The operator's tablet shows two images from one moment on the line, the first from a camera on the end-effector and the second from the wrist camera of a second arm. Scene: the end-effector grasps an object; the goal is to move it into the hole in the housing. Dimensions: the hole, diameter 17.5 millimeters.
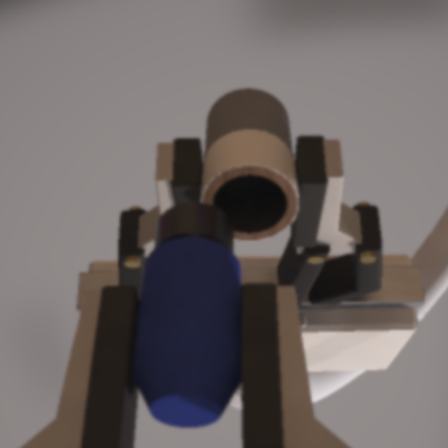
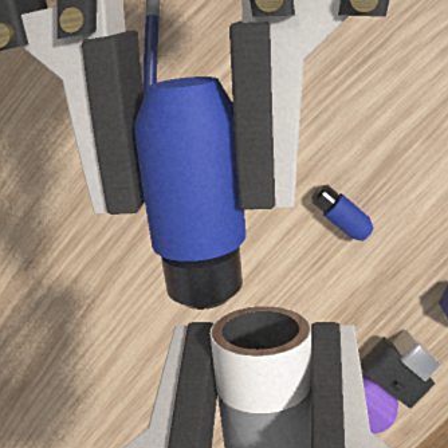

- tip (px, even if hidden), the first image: (195, 221)
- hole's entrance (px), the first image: (249, 205)
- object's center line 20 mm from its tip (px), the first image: (191, 292)
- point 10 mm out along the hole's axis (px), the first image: (250, 233)
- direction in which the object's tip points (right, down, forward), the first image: [-0.02, -0.81, 0.59]
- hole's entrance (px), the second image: (260, 329)
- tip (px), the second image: (205, 294)
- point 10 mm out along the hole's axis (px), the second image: (258, 288)
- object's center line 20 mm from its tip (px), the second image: (195, 212)
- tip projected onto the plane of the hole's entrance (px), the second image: (209, 325)
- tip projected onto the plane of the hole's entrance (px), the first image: (197, 200)
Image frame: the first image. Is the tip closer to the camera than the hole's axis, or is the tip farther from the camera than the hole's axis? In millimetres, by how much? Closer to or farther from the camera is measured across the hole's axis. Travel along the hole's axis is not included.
1.1 mm closer
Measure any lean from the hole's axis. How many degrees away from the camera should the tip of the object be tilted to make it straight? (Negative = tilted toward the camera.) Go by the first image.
6°
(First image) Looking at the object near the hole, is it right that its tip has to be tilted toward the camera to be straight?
No
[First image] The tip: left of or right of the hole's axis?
left
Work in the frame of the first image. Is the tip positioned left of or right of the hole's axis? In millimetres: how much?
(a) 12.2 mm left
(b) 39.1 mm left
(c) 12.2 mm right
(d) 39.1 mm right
a
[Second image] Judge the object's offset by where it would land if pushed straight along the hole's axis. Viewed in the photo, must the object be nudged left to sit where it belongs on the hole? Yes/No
No
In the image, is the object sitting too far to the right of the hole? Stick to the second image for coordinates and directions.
No
